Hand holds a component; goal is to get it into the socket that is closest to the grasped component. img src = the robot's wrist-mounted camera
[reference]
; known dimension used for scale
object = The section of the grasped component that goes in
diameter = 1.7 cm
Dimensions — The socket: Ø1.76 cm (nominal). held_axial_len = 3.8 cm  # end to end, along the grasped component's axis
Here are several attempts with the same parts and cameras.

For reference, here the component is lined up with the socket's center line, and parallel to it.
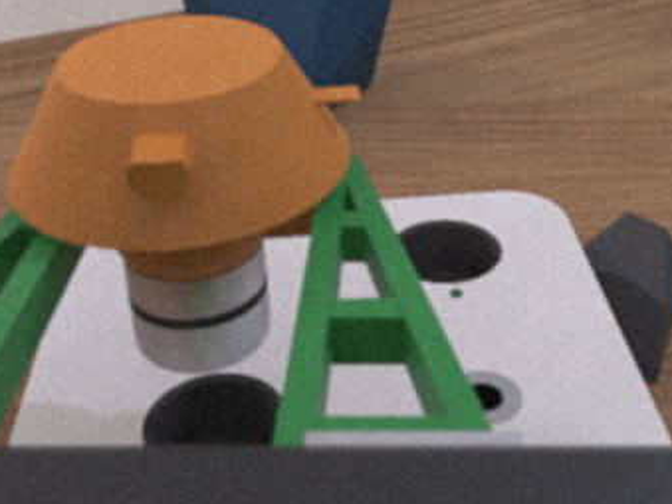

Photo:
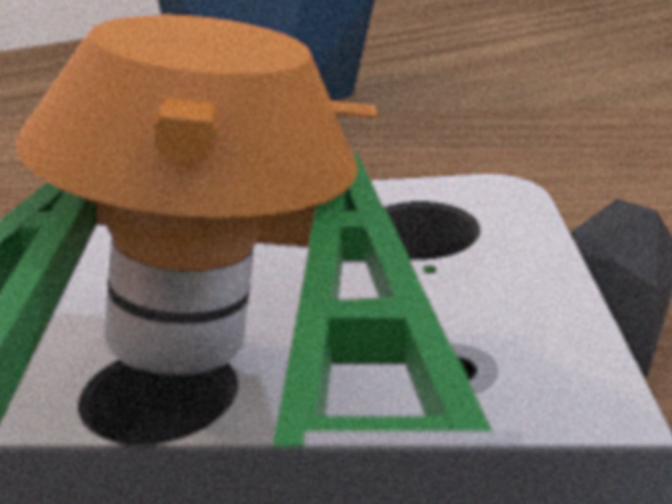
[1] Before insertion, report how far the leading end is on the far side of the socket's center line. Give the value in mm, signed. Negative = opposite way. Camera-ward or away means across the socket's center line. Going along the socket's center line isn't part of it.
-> 4.4
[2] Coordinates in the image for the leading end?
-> [174, 339]

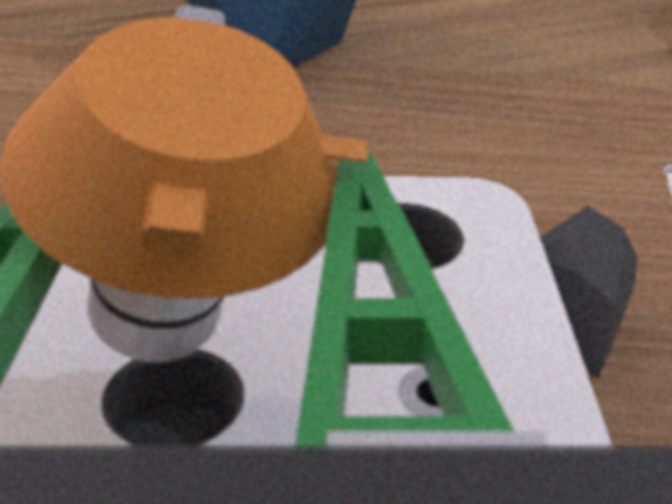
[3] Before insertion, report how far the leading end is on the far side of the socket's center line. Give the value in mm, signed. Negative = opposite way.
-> 2.1
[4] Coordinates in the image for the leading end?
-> [153, 311]

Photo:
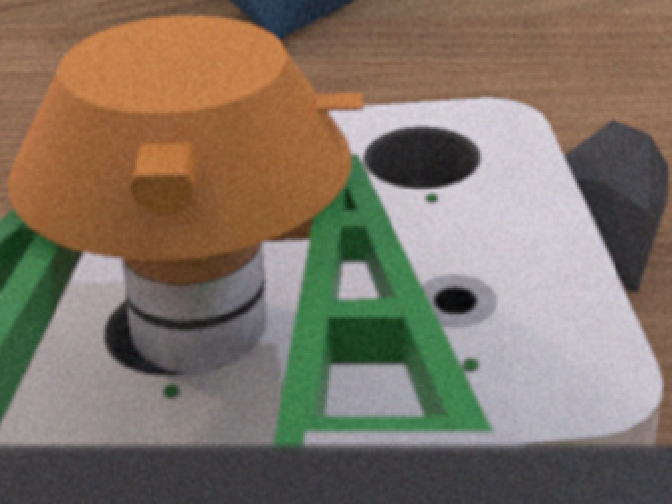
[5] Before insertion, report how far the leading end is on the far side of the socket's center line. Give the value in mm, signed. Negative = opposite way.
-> -2.4
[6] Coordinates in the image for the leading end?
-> [200, 328]

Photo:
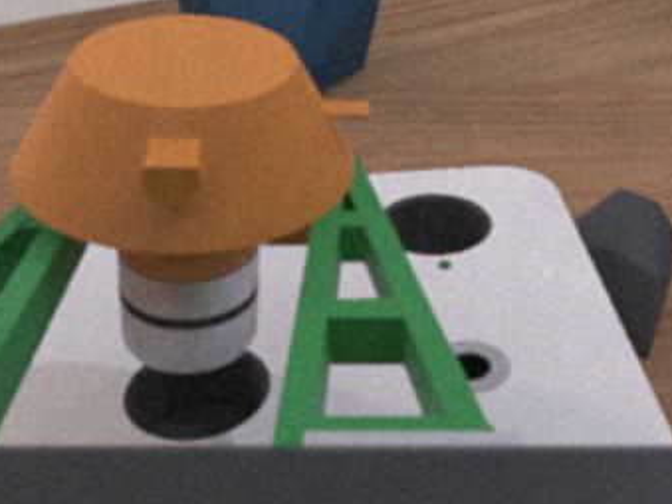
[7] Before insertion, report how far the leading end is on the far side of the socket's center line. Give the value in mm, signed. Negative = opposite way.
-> 0.0
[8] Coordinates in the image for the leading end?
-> [190, 330]

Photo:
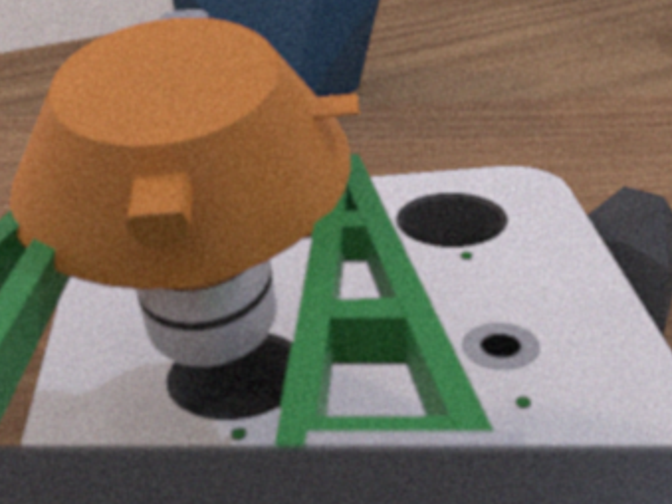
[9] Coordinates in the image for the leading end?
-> [212, 317]

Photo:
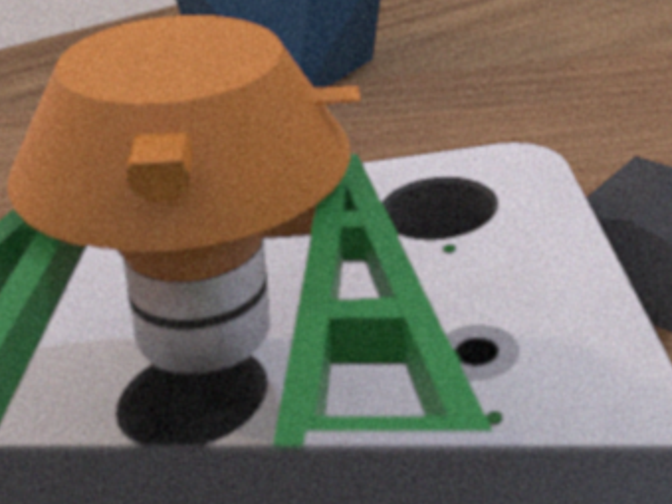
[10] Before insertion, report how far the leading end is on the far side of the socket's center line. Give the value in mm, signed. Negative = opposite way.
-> 4.3
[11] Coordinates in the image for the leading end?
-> [204, 331]
